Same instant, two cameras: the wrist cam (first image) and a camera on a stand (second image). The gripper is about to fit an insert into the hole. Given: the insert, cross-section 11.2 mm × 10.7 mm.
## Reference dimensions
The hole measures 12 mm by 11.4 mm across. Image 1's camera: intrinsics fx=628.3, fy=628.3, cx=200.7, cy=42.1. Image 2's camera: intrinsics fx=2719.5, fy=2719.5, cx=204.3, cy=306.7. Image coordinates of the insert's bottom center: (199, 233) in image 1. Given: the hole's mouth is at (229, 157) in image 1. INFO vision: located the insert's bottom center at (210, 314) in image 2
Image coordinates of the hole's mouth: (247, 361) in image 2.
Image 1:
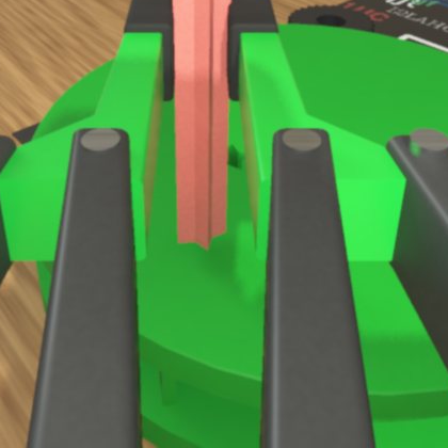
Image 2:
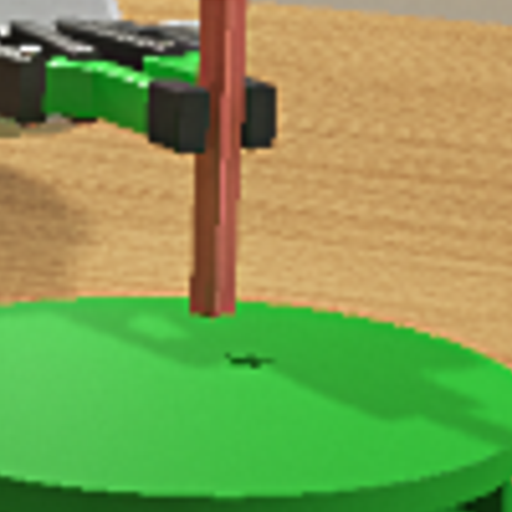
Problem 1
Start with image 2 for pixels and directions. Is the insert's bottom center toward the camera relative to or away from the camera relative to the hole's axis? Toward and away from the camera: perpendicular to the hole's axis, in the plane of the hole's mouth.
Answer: Away
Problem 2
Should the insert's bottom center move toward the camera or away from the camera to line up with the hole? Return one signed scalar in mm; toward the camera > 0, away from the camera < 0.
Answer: 32.3
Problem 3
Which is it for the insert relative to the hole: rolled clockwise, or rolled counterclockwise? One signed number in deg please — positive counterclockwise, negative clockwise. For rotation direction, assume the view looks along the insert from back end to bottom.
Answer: -9
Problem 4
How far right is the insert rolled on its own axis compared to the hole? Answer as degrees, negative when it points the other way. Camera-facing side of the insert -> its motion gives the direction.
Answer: -9
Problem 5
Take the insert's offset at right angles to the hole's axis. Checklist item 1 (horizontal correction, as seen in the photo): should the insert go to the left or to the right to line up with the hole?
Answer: Right
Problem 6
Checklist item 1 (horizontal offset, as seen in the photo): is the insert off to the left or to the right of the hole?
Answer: Left
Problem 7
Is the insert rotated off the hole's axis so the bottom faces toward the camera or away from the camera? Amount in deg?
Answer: 0 deg
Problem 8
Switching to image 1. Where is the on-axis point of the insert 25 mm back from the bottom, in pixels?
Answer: (199, 141)
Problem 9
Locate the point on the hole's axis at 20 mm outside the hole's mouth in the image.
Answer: (231, 94)
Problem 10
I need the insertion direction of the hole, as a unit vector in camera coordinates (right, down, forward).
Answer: [0.00, 0.90, 0.43]
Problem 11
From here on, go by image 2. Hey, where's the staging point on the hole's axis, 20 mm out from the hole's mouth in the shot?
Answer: (251, 277)
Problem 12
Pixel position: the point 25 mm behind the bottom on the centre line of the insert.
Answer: (214, 213)
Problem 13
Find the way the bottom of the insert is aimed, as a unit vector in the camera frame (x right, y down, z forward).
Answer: [-0.04, 0.97, 0.25]
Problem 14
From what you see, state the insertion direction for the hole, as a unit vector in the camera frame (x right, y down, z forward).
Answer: [-0.04, 0.97, 0.25]
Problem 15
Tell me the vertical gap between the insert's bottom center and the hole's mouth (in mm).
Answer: 2.7
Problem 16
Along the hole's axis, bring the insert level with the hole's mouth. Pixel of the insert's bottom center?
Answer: (210, 324)
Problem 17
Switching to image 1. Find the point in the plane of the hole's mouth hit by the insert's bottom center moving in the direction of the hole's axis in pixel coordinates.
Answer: (199, 242)
